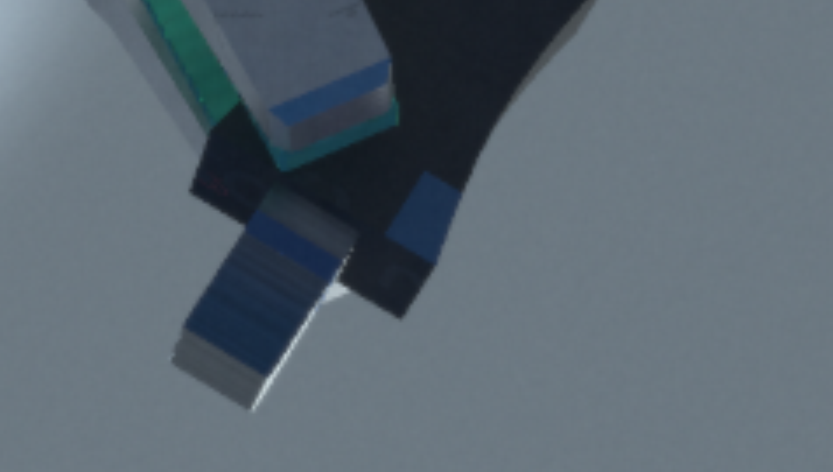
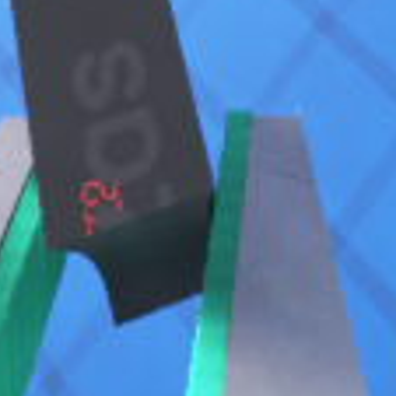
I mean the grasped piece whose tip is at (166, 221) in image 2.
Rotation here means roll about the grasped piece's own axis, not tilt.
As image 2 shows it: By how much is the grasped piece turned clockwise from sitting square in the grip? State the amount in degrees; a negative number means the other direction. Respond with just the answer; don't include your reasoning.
-19
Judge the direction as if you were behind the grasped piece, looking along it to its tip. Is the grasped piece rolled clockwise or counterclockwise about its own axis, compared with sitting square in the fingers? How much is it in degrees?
counterclockwise, 19°
